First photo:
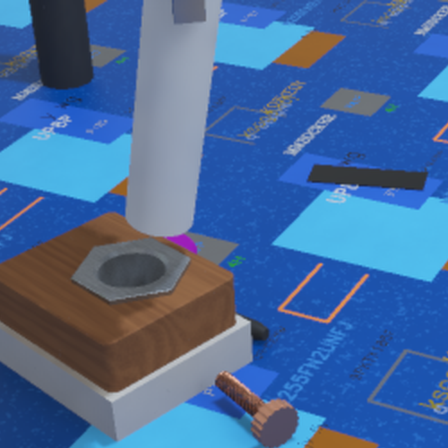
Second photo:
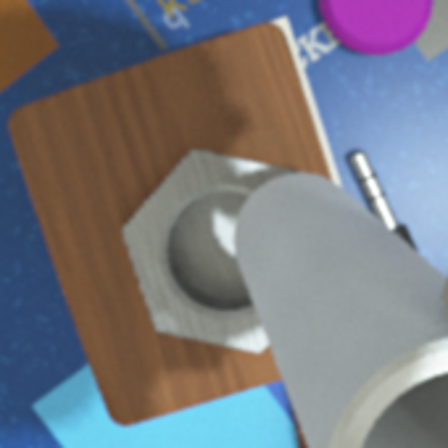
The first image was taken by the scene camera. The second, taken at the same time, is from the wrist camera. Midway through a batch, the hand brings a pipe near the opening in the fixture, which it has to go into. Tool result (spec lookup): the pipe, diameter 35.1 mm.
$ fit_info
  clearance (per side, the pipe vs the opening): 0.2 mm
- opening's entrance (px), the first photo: (131, 267)
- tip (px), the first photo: (159, 217)
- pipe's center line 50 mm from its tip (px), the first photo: (168, 131)
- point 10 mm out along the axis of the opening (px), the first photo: (129, 250)
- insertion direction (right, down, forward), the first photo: [0.05, 0.78, 0.63]
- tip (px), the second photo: (299, 238)
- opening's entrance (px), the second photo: (226, 252)
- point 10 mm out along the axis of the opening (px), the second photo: (224, 256)
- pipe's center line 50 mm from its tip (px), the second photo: (338, 293)
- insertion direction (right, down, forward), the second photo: [0.00, -0.14, 0.99]
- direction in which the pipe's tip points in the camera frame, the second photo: [-0.13, -0.28, 0.95]
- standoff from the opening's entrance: 20 mm
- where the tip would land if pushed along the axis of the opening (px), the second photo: (296, 231)
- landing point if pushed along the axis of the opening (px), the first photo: (162, 251)

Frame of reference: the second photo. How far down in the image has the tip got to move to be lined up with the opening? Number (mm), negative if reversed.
+6

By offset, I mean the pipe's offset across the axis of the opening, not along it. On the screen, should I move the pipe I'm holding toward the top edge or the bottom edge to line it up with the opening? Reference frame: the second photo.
bottom

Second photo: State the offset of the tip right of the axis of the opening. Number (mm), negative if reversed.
+20

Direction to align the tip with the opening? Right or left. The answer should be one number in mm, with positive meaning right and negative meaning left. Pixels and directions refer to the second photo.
-20

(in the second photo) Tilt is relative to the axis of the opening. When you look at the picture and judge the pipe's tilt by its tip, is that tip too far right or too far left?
The tip is too far left.

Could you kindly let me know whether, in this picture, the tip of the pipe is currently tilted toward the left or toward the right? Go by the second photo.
The tip is tilted toward the left.

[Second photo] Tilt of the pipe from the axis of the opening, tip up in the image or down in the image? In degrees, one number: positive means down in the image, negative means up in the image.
-8

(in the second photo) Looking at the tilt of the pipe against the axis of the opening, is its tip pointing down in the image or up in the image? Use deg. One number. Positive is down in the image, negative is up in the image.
-8
